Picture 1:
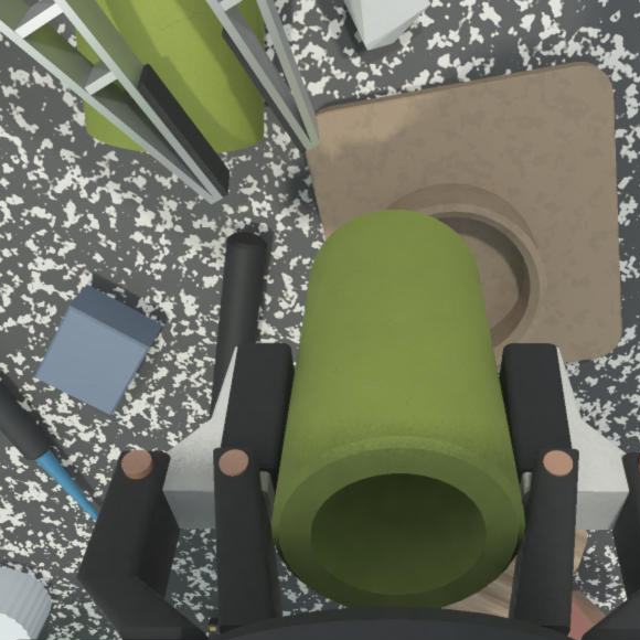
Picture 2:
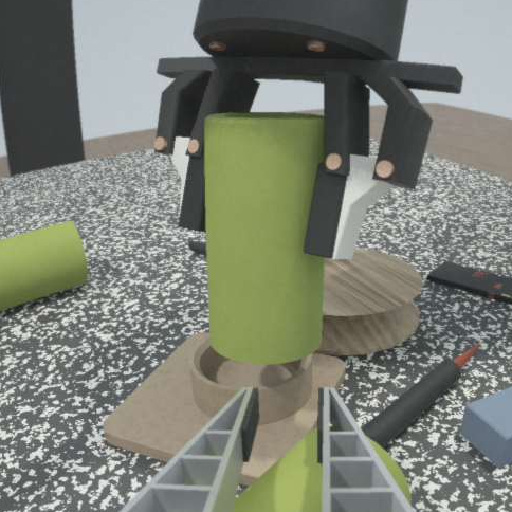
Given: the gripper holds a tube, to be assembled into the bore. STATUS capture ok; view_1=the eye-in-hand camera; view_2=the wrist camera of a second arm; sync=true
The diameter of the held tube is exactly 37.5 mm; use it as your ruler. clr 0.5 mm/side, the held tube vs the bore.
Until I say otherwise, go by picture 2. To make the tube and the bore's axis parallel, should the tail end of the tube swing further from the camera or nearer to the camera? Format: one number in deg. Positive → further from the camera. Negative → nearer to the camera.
-5
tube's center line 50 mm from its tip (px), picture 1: x=396, y=436
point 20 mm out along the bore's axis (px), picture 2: x=247, y=307
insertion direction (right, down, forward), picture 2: [-0.01, 0.87, 0.48]
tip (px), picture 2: x=265, y=338
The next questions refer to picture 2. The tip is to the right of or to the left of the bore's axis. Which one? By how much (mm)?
right, 5.8 mm
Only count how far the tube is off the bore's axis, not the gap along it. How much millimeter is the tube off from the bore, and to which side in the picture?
5.8 mm to the right
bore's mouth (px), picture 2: x=250, y=354
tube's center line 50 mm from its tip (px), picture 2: x=266, y=190
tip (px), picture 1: x=394, y=288
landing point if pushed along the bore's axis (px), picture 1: x=395, y=260
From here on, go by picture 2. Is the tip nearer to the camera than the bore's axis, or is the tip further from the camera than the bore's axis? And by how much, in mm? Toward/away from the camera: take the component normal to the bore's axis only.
nearer, 15.4 mm
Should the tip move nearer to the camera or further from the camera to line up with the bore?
further
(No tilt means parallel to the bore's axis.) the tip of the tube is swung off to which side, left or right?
left
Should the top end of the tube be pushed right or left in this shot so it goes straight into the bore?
Left.
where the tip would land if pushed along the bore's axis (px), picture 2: x=267, y=377
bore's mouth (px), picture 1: x=451, y=296
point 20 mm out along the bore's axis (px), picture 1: x=456, y=334
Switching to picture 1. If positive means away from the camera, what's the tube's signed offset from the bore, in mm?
-9.9 mm
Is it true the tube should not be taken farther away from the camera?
No
